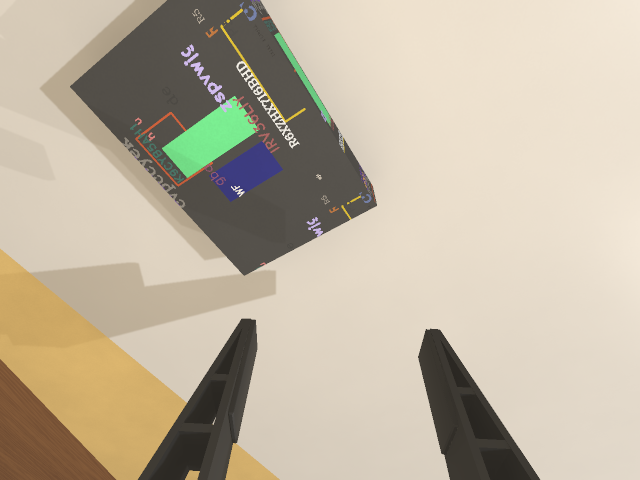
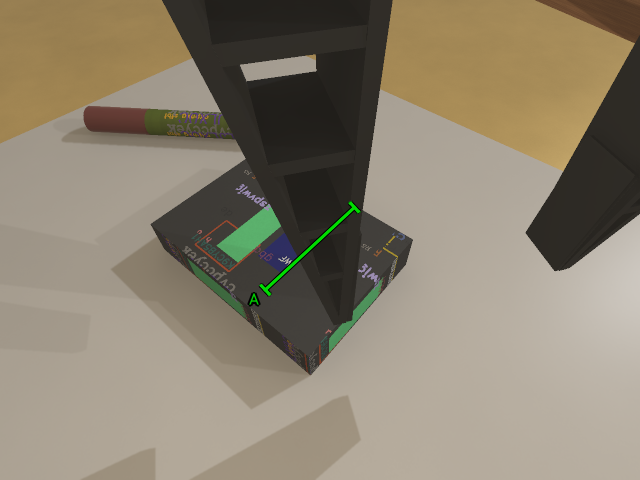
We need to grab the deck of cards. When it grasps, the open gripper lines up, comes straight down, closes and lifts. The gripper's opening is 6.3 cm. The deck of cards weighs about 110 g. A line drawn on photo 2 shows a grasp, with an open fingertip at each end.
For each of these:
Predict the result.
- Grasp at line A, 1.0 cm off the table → A finger hits the deck of cards on the way in.
